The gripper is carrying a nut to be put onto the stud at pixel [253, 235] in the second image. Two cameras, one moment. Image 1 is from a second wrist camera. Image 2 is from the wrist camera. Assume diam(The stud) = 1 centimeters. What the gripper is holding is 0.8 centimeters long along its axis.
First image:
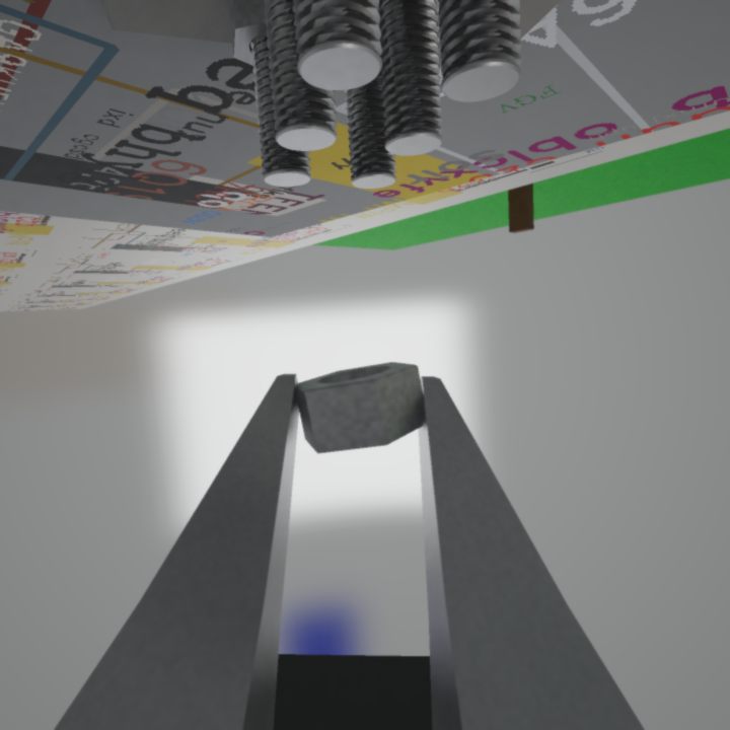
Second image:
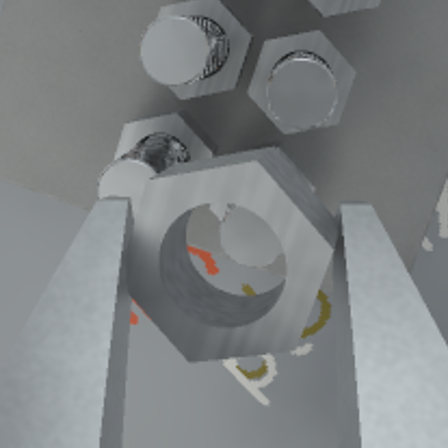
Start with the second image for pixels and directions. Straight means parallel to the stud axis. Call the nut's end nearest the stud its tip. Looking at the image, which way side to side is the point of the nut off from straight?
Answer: Right

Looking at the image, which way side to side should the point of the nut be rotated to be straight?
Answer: Left

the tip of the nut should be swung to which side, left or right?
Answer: left

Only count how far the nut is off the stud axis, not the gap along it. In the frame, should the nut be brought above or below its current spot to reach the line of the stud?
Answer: Below

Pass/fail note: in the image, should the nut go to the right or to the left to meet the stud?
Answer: To the left

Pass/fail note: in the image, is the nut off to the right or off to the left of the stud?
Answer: Off to the right

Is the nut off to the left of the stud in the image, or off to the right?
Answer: It's off to the right.
